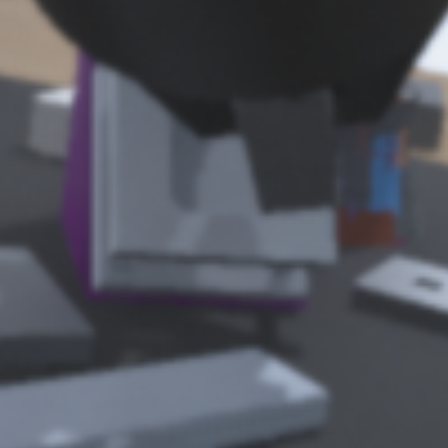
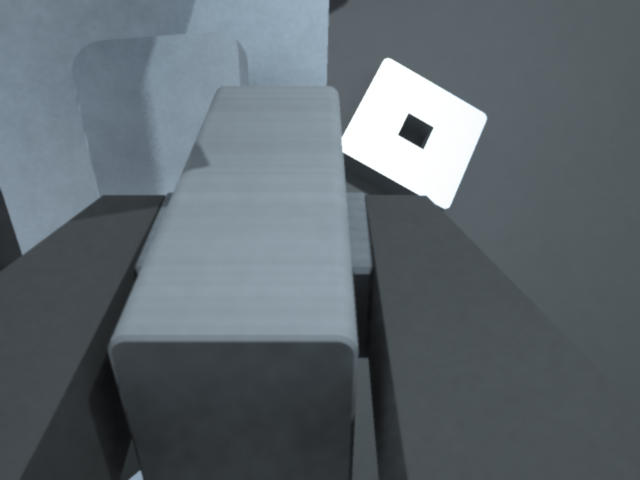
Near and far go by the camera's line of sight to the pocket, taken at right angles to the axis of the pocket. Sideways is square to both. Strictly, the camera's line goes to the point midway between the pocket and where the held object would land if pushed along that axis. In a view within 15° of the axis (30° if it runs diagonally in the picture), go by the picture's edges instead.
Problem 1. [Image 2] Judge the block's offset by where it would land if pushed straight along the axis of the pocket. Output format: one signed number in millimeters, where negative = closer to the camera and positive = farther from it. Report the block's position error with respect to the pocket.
9
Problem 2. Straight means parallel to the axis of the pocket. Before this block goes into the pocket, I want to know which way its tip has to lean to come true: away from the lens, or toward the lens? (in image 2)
Toward the lens
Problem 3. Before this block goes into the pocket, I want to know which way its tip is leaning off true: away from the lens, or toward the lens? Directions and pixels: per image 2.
Away from the lens
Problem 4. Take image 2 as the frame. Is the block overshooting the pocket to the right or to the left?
right
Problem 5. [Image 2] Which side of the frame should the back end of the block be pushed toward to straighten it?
Right
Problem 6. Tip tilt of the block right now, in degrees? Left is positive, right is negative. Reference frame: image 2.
-19°
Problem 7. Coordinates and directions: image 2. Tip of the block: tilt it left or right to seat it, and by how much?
Left by 19°
